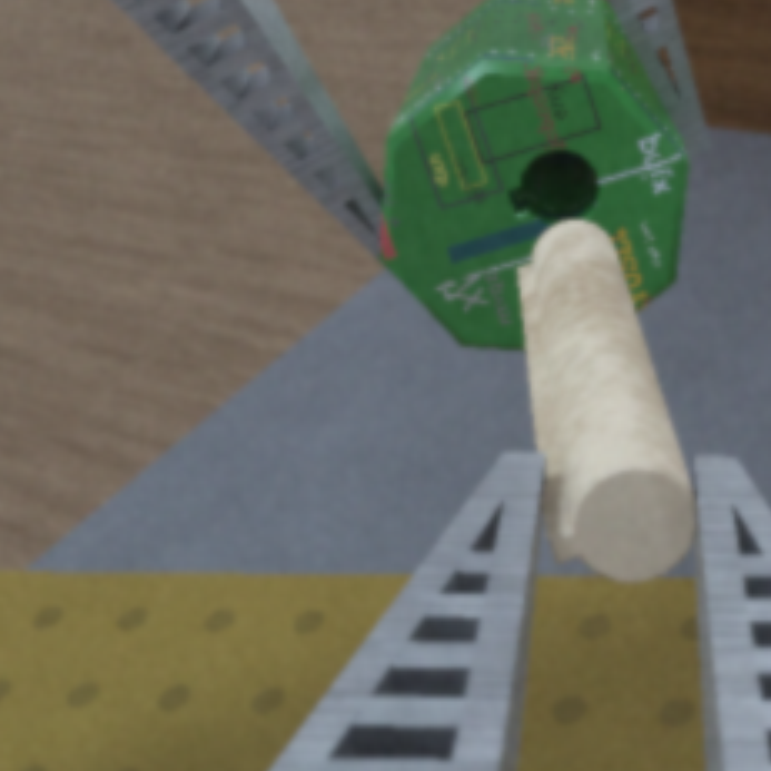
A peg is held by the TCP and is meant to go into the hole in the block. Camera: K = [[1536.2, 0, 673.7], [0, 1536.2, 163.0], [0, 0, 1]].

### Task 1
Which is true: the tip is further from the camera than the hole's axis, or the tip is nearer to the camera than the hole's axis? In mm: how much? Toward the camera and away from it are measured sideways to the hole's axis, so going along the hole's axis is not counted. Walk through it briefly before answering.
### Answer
Tip at [574, 259], hole at [560, 188]
Gap along the axis ≈ 37.5 mm
Pushed straight in, it lands at [573, 186]
Its miss has a component of 2.1 px nearer to the camera
Scale that way ≈ 5.64 px/mm
Offset = 2.1 / 5.64 = 0.4 mm
Answer: 0.4 mm nearer
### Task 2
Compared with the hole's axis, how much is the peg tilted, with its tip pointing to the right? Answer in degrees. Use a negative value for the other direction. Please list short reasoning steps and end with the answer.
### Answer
Tip at [574, 259]
50 mm back along its center line: [603, 387]
If it were straight, that would be at [575, 403]
The difference has a component of 28.0 px to the right
At about 8.7 px/mm, that's 28.0 / 8.7 = 3.2 mm
Its tail end leans asin(3.2 / 50) = 4° that way, so its tip points to the left
Answer: -4
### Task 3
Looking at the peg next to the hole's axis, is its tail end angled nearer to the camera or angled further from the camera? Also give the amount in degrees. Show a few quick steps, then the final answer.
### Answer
If it were straight, the peg would be seen about 19° from end-on
It's seen about 18° from end-on
Its tail end leans 19 - 18 = 1° nearer to the camera, so its tip points further from the camera
Answer: 1 deg nearer
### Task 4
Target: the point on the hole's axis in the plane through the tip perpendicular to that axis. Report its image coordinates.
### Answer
[558, 262]
